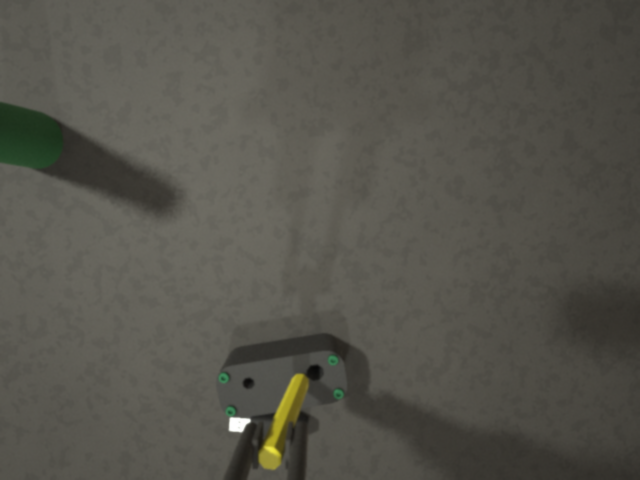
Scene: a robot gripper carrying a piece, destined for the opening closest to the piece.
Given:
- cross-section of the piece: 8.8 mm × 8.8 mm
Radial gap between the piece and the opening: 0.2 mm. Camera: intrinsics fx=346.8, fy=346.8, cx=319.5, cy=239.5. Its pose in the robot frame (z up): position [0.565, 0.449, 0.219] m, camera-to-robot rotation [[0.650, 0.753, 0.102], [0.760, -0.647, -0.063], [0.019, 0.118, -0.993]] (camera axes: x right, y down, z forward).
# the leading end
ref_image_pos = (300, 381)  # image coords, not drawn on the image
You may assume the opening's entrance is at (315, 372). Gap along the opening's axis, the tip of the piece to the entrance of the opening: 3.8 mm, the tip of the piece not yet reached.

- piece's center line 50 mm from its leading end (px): (274, 446)
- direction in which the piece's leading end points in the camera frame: [0.15, -0.10, 0.98]
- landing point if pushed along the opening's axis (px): (301, 377)
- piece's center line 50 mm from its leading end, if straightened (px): (296, 448)
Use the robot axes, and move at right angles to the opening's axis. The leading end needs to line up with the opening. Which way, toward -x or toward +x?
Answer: +x
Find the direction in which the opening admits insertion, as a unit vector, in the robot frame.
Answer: [0.00, 0.00, -1.00]
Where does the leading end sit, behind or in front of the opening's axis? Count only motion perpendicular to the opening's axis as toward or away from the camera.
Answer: behind
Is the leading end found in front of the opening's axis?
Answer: no
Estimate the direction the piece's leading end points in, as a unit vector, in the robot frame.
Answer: [0.12, 0.12, -0.99]
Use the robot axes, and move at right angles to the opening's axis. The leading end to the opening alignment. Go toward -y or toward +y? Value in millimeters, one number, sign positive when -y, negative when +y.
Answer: -8
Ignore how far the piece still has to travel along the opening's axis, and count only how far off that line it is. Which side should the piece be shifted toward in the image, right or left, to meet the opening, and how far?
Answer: Right, 8 mm
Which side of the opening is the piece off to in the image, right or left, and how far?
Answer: Left, 8 mm
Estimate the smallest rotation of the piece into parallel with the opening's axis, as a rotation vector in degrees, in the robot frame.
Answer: [-7, 7, 0]
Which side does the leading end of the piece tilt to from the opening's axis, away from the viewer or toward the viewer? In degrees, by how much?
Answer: 0°
